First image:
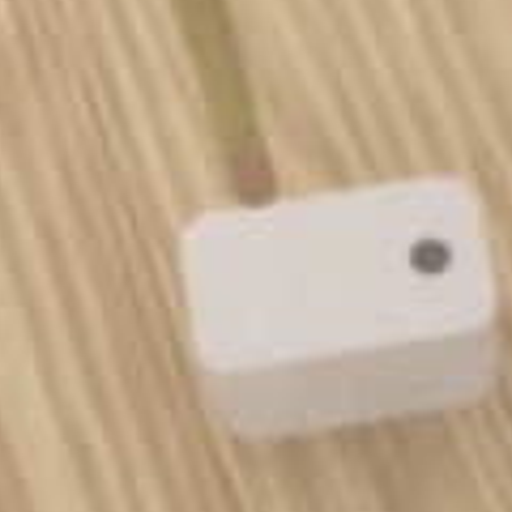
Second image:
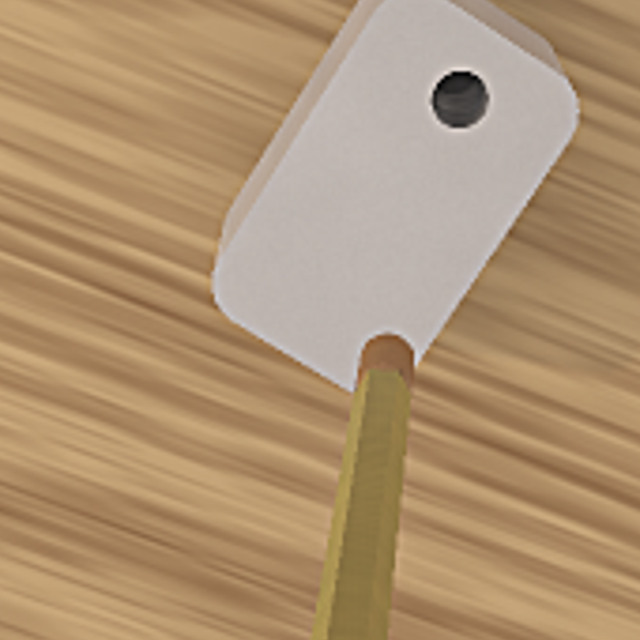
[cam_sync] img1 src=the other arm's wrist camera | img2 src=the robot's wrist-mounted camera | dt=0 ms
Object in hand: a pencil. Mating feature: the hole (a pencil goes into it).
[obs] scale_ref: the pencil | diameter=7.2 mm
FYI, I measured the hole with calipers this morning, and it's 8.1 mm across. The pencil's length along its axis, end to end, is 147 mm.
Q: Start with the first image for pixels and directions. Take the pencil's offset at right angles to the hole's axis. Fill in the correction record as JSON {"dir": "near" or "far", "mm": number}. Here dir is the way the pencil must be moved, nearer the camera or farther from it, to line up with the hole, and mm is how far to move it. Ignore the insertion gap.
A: {"dir": "far", "mm": 6}
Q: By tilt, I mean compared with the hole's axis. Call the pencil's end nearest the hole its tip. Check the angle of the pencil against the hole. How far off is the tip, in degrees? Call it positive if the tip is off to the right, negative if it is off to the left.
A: +2°
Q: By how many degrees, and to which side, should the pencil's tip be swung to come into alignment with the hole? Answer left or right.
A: 2 degrees, left
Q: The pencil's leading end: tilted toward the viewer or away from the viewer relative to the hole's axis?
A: toward
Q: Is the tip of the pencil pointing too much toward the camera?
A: Yes
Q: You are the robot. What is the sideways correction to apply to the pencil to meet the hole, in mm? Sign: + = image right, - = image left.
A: +28 mm
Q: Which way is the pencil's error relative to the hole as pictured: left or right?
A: Left
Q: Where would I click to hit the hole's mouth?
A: (430, 256)
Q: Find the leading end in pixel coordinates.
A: (257, 193)
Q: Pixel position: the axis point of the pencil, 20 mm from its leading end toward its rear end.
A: (232, 113)
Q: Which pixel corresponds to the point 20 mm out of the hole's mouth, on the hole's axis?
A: (426, 197)
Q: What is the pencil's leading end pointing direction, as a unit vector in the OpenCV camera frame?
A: [0.03, 0.39, 0.92]
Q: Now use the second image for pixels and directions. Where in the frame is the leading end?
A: (387, 357)
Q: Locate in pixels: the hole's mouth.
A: (460, 100)
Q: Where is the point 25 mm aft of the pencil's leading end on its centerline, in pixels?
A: (379, 421)
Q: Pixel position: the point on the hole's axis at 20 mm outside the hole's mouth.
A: (467, 129)
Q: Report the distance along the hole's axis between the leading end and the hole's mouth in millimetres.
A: 37 mm
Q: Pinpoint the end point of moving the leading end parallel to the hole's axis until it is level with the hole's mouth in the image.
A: (383, 279)
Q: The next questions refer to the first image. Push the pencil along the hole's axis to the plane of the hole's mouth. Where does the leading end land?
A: (286, 305)
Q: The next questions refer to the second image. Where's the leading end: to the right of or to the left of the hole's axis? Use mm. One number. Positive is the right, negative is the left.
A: -10
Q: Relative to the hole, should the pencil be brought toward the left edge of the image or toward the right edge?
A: It should be brought toward the right edge.
